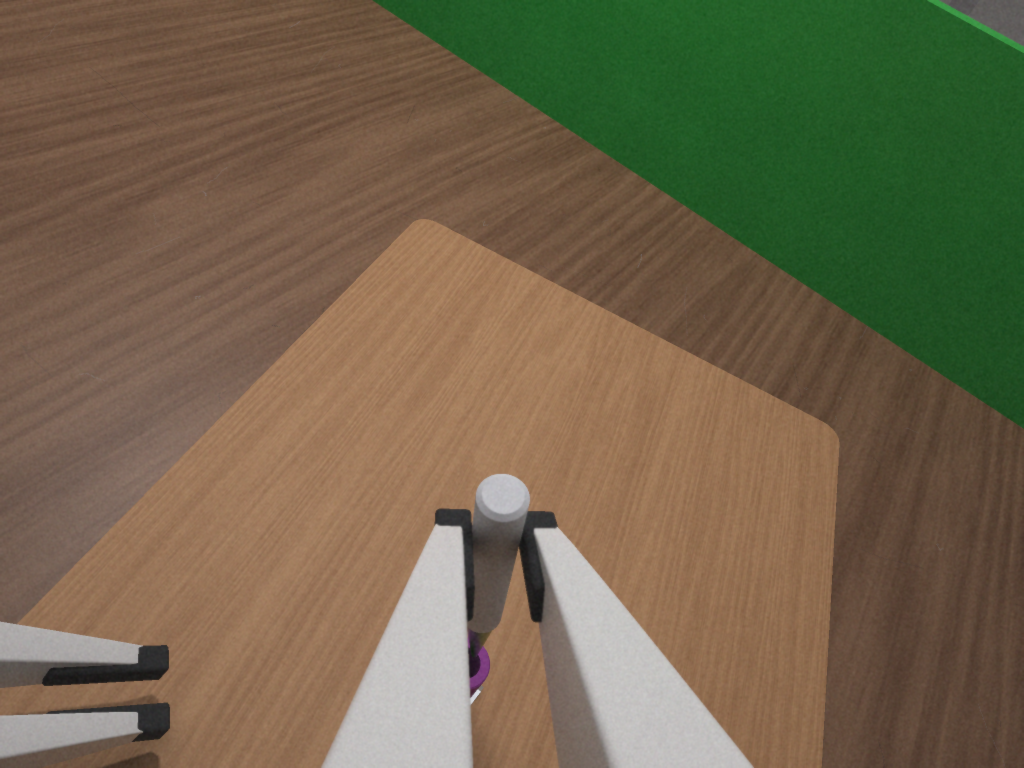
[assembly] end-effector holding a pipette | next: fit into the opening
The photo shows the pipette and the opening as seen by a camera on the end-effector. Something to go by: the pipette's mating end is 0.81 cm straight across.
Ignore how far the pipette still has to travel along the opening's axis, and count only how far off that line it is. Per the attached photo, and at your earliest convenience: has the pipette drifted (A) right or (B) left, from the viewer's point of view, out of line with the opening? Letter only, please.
A

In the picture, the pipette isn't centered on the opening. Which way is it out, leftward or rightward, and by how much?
Rightward, 1 mm

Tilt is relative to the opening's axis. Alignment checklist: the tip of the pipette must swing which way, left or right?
left
